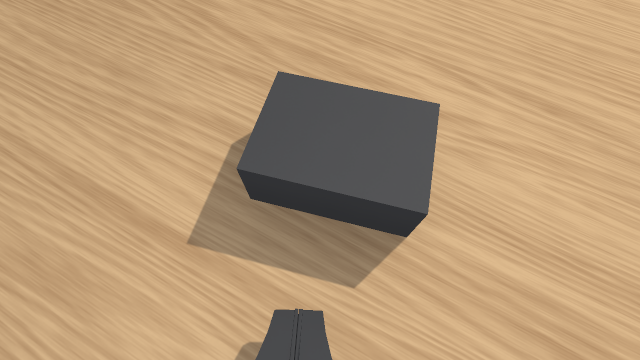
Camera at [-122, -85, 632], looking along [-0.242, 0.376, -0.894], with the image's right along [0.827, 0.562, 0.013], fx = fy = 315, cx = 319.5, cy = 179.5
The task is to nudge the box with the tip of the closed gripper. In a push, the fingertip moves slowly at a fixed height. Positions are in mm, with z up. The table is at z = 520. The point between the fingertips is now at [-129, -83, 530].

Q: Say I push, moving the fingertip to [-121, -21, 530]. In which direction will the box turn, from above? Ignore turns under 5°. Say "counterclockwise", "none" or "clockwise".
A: counterclockwise

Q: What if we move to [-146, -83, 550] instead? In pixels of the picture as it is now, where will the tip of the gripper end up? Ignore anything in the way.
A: [240, 270]

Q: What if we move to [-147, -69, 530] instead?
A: [280, 244]
